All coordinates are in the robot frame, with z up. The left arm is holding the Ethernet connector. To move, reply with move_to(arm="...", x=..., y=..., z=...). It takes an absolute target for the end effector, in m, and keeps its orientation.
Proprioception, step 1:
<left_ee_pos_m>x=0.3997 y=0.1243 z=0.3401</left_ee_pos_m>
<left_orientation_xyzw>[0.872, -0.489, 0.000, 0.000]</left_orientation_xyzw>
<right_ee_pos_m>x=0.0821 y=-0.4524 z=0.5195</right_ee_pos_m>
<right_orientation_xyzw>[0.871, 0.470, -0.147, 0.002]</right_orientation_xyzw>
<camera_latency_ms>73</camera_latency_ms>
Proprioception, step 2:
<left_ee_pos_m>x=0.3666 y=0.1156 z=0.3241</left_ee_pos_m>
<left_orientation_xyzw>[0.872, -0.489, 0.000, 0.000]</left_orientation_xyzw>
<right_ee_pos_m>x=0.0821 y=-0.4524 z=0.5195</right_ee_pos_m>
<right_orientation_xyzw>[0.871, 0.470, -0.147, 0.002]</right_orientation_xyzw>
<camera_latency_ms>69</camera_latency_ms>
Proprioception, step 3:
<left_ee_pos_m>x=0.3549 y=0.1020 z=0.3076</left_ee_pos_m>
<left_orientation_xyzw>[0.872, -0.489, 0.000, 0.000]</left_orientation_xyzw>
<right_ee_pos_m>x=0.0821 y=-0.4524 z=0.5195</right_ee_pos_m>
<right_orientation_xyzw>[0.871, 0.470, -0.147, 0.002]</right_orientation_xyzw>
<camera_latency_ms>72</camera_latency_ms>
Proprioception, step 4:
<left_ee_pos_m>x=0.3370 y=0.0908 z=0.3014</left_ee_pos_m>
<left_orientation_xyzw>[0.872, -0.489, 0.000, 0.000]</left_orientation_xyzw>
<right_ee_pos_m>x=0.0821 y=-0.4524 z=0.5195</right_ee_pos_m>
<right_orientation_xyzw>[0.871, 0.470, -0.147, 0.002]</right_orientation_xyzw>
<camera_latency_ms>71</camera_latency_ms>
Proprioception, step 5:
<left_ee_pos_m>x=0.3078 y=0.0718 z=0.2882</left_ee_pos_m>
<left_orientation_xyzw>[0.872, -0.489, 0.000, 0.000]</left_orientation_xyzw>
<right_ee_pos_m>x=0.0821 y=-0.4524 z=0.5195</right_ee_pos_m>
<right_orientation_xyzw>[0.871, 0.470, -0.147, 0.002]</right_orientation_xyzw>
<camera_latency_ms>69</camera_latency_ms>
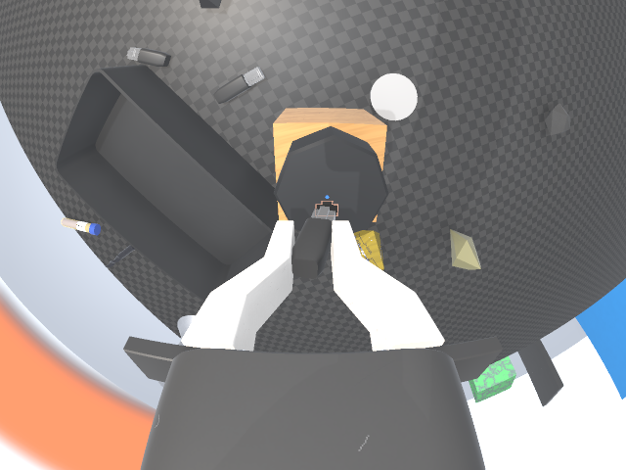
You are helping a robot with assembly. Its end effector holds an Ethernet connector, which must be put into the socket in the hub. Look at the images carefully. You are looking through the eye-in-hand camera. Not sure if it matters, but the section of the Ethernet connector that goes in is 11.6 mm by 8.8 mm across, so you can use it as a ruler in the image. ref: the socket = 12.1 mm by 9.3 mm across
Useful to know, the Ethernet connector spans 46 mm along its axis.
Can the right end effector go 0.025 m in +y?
move_to(arm="right", x=0.0821, y=-0.4274, z=0.5195)

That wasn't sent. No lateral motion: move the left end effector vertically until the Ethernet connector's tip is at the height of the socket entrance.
move_to(arm="left", x=0.3078, y=0.0718, z=0.2818)

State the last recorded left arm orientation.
[0.872, -0.489, 0.000, 0.000]
